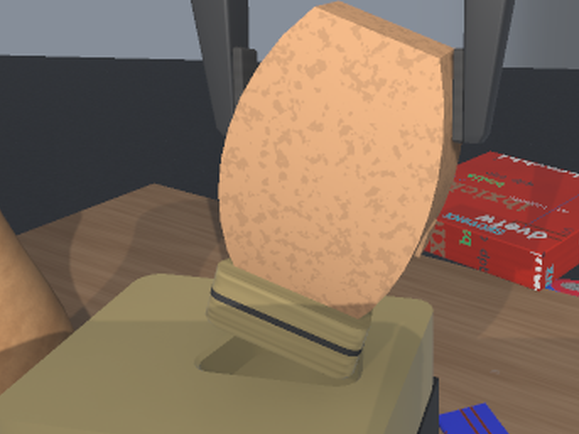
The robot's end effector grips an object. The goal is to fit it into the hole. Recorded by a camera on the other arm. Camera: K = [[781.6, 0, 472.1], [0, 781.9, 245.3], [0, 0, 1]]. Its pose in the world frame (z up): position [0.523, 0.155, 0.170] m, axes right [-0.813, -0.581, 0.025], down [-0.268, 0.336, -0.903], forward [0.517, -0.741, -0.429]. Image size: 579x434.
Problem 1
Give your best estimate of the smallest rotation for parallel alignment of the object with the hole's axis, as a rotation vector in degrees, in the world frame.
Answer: [-10, 15, 0]
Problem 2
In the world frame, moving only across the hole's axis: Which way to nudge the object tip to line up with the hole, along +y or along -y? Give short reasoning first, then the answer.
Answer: Move right ≈ -0.8 mm, along [-0.65, -0.76, 0.00]
Move to the far side ≈ 4.5 mm, along [0.76, -0.65, 0.00]
y: -0.8 × -0.76 + 4.5 × -0.65 = -2.3 mm
=> -y
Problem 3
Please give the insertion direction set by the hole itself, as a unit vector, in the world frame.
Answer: [0.00, 0.00, -1.00]
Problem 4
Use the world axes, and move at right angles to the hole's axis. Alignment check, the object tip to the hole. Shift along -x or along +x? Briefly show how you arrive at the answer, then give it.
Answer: Move right ≈ -0.8 mm, along [-0.65, -0.76, 0.00]
Move to the far side ≈ 4.5 mm, along [0.76, -0.65, 0.00]
x: -0.8 × -0.65 + 4.5 × 0.76 = 3.9 mm
=> +x
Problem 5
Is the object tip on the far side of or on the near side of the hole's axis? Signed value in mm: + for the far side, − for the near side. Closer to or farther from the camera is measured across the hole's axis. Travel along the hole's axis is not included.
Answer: -4.5
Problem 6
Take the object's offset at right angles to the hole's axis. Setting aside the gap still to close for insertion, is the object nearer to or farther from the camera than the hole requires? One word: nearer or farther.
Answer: nearer
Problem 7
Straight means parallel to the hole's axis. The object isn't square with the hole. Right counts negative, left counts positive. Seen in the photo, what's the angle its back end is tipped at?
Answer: -18°
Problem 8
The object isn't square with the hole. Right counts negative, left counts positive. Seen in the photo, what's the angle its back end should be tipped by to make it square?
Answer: 18°
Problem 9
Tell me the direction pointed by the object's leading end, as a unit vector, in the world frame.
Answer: [0.26, 0.18, -0.95]
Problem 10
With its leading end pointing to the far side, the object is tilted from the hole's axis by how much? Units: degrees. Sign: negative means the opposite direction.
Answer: +5
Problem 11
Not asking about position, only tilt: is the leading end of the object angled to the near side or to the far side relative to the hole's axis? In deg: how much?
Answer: Far side, 5°
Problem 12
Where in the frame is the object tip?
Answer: x=293, y=329
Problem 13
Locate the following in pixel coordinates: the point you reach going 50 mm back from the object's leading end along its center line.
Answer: x=360, y=114
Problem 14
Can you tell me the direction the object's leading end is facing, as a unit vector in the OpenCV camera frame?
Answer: [-0.34, 0.84, 0.41]
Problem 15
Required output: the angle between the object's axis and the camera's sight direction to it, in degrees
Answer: 56°
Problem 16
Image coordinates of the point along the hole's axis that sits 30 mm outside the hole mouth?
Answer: x=280, y=221
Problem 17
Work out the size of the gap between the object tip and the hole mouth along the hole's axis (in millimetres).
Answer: 6.9 mm
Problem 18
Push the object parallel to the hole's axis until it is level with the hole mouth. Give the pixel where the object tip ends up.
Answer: x=296, y=356
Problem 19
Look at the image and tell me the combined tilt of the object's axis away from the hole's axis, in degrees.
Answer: 19°
